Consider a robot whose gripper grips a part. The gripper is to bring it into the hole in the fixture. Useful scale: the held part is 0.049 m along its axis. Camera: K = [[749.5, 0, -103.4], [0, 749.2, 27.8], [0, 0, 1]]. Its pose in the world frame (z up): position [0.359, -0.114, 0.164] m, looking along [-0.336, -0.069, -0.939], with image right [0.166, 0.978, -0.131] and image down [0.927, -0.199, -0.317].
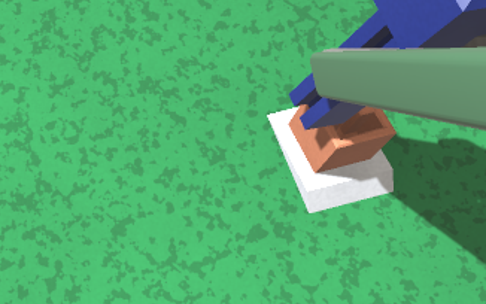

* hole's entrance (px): (351, 113)
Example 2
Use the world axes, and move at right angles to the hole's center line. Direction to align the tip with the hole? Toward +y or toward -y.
+y
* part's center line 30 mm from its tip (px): (403, 34)
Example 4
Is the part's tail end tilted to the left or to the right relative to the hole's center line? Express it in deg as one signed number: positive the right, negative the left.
8
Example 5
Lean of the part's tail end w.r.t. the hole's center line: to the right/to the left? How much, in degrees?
right, 8°
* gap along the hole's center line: 1.8 mm
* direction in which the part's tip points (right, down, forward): [0.05, 0.47, 0.88]
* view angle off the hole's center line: 31°
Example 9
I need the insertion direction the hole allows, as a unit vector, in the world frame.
[0.21, 0.02, -0.98]
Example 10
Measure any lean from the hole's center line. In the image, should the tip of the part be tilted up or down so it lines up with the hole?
down
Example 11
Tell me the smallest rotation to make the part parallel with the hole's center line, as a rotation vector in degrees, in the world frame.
[7, -4, 1]
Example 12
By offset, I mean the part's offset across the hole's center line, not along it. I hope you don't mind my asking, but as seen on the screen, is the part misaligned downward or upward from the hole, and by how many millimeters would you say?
Upward, 0.7 mm
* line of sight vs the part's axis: 34°
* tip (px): (315, 108)
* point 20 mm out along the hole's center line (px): (392, 64)
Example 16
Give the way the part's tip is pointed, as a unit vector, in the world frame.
[0.14, -0.11, -0.98]
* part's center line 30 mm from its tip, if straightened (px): (373, 28)
